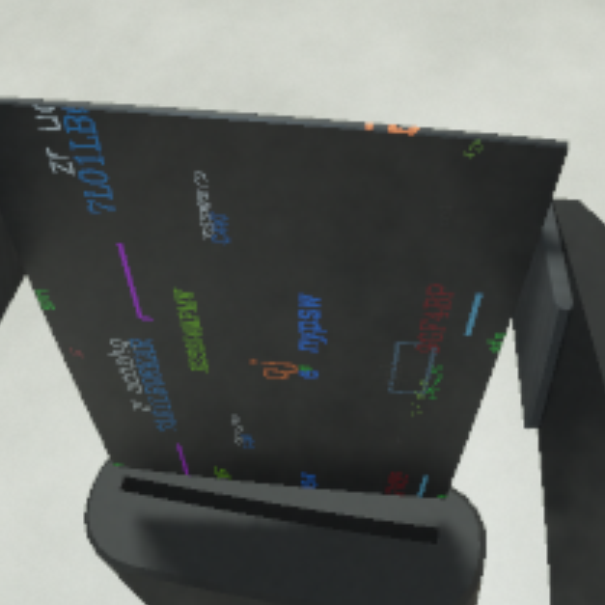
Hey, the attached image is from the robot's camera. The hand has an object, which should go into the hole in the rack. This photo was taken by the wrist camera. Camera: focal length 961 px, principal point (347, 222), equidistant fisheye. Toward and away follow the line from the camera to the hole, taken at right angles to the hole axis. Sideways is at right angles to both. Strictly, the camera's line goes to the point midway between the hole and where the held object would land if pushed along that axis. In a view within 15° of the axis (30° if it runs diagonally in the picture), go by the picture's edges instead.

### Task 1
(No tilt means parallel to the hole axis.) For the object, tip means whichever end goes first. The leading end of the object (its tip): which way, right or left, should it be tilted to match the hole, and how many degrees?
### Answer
Right, 5°
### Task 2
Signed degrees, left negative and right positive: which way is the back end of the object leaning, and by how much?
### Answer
+5°
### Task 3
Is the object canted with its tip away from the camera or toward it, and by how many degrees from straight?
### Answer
Tip away from the camera, 4°
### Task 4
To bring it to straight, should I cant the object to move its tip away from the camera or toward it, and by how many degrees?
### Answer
Tip toward the camera, 4°
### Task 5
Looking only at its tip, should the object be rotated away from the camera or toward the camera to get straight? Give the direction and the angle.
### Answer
Toward the camera, 4°
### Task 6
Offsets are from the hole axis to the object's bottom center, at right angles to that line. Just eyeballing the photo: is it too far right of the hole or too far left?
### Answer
It's too far right.
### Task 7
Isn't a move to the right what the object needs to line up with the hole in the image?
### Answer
No
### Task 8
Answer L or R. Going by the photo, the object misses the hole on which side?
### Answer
R
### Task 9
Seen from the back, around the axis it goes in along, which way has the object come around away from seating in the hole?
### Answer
Counterclockwise
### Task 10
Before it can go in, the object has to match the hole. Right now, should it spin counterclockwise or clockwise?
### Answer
clockwise
